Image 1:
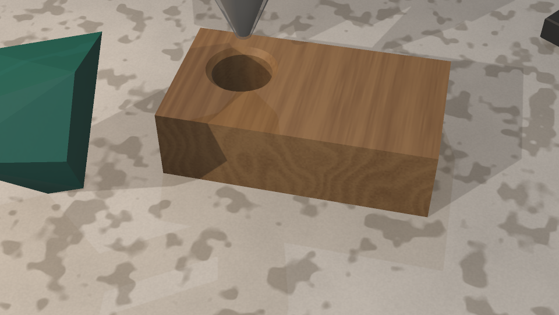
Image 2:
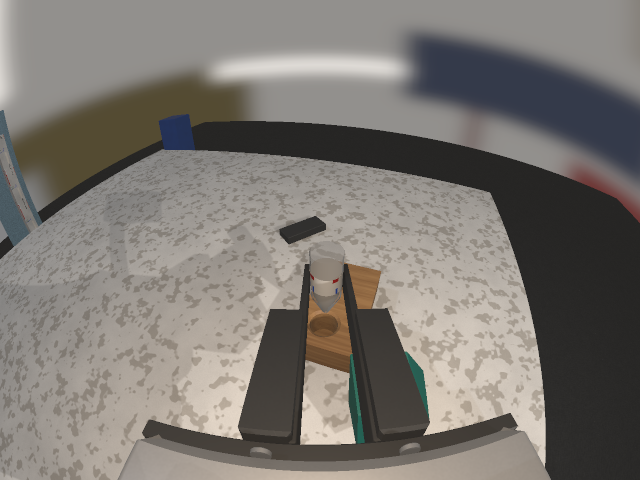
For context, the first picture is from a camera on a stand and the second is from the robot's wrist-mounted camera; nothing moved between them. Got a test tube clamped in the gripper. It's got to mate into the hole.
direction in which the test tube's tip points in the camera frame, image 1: [0.00, 0.72, 0.70]
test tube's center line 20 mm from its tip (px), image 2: [326, 289]
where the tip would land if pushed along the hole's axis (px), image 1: [245, 70]
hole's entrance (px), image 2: [323, 323]
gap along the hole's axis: 14 mm
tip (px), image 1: [243, 35]
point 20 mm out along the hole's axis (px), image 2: [324, 305]
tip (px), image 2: [325, 310]
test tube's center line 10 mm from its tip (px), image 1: [242, 7]
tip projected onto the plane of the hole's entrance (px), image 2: [325, 321]
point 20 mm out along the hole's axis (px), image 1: [239, 16]

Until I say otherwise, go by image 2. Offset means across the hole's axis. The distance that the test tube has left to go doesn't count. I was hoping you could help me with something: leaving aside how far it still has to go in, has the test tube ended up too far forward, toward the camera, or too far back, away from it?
back

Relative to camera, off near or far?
Far
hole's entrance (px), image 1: [241, 68]

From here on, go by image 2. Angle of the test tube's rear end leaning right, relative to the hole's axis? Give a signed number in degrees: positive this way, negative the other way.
0
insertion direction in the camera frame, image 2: [0.00, 0.80, 0.60]

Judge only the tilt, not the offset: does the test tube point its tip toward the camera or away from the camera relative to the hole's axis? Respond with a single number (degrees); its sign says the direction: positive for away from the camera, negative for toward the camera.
0

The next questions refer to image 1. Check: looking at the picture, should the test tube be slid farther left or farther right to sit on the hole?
Farther left

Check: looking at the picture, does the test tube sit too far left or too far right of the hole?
Too far right
